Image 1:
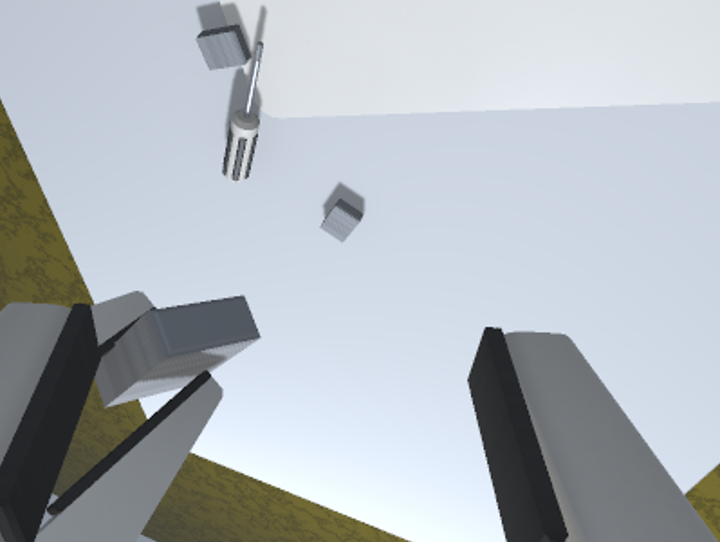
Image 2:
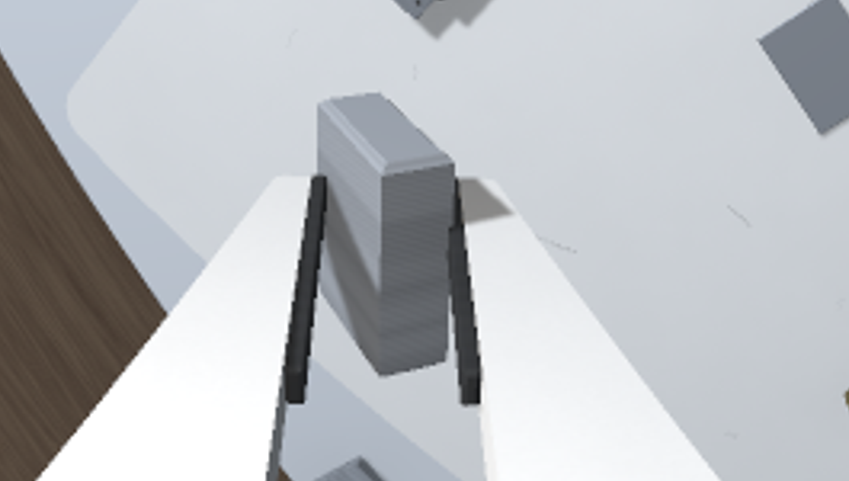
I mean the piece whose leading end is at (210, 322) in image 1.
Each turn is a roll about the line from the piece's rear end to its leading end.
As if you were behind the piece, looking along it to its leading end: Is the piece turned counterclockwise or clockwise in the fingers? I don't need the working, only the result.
counterclockwise
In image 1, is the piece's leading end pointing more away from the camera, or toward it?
toward
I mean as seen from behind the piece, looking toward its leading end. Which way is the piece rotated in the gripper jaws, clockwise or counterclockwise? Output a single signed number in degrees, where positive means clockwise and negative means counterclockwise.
-23
